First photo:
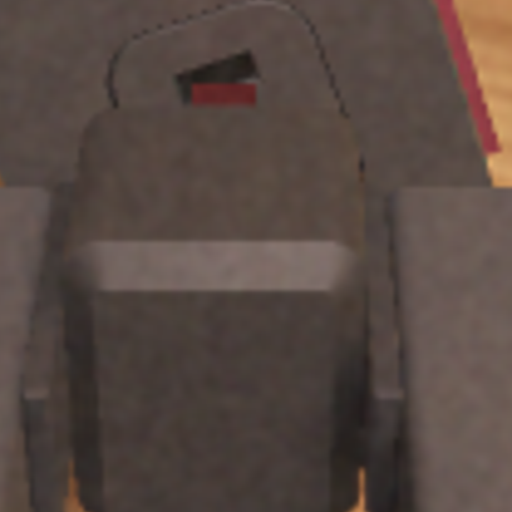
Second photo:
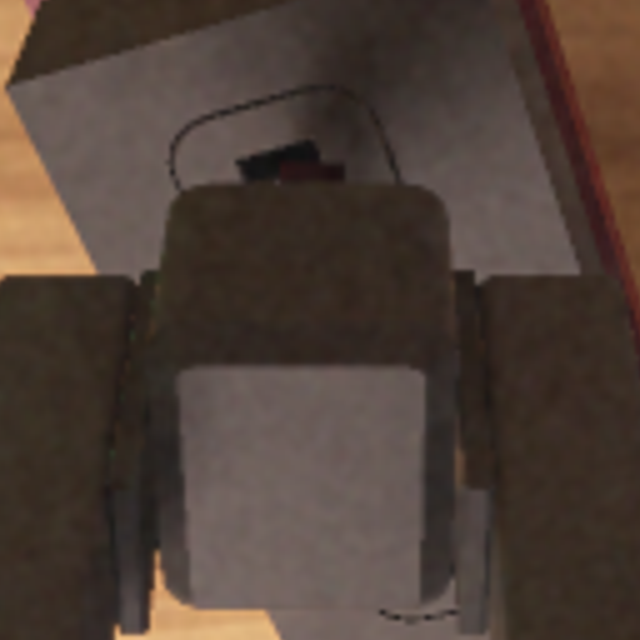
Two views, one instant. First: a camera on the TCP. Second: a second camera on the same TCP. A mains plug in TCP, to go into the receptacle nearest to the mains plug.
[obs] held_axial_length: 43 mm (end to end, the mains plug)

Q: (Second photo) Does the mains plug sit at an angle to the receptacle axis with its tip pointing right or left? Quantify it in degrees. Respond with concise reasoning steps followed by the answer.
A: Tip at (313, 222)
30 mm back along its center line: (307, 398)
If it were straight, that would be at (290, 403)
The difference has a component of 15.6 px right
At about 11.47 px/mm, that's 15.6 / 11.47 = 1.4 mm
Its rear end leans asin(1.4 / 30) = 3° that way, so its tip points left
So: Left, 3°
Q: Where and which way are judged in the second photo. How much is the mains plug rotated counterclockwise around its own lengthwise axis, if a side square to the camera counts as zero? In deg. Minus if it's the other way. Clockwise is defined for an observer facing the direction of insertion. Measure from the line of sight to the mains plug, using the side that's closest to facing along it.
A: 3
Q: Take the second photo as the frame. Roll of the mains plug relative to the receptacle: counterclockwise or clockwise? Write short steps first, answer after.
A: Across its tip, its midline runs from (282, 222) to (345, 222)
Matched to the receptacle, that would run from (284, 231) to (343, 213)
So it's rolled about 19° clockwise
So: Clockwise
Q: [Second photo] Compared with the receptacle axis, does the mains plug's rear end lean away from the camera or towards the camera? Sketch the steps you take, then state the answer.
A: If it were straight, the mains plug would be seen about 32° from end-on
It's seen about 31° from end-on
Its rear end leans 32 - 31 = 1° towards the camera, so its tip points away from the camera
So: Towards
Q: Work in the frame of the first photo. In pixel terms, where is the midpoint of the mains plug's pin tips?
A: (225, 144)
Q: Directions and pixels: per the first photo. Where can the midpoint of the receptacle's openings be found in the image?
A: (237, 130)
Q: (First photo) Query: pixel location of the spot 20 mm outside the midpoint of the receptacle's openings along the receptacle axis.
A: (245, 235)
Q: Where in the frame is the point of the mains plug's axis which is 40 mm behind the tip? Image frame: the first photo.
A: (216, 387)
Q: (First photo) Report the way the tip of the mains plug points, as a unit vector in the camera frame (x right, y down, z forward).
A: [0.00, -0.58, 0.82]
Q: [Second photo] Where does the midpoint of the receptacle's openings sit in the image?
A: (301, 215)
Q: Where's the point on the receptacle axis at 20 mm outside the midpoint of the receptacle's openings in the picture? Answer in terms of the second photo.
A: (286, 329)
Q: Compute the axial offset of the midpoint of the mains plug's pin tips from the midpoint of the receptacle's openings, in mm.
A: 2.0 mm
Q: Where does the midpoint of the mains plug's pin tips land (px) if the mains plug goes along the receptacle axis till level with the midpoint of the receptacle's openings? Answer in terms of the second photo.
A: (315, 212)
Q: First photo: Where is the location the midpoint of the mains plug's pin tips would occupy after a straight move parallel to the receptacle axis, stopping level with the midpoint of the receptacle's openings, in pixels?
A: (224, 134)
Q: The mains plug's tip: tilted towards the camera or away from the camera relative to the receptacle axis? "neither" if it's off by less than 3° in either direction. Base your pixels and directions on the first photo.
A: neither
